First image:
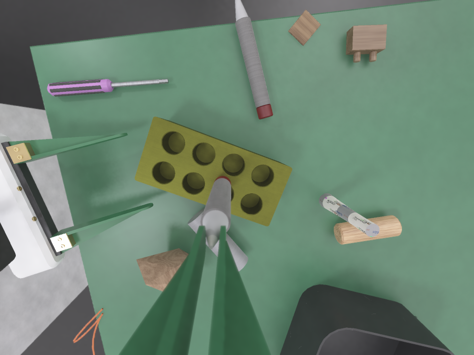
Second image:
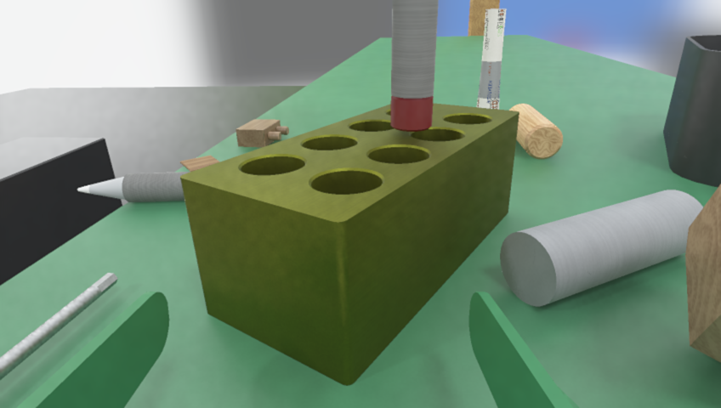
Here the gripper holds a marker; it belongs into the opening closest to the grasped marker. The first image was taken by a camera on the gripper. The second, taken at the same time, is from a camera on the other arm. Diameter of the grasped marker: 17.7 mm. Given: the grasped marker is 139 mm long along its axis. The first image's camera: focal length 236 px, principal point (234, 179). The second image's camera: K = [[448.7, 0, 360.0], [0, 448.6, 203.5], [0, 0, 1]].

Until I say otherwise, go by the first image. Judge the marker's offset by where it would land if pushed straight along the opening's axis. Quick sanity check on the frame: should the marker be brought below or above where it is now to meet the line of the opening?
Below

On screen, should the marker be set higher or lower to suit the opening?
lower

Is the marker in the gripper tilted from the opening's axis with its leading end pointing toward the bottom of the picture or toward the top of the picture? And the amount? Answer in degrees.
1° up

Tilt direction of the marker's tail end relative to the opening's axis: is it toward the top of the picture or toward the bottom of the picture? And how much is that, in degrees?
1° down
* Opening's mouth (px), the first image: (222, 194)
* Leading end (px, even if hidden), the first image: (222, 184)
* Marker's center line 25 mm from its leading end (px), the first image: (221, 189)
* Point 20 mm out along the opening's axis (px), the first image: (222, 198)
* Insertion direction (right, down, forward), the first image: [-0.02, -0.17, 0.98]
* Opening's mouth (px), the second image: (437, 133)
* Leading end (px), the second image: (411, 127)
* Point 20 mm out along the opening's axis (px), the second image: (439, 85)
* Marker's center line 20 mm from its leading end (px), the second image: (412, 79)
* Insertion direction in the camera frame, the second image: [0.03, 0.92, 0.40]
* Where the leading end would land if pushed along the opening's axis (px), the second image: (411, 132)
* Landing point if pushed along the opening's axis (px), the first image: (222, 183)

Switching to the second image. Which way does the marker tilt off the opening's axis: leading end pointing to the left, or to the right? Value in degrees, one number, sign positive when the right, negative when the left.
-1
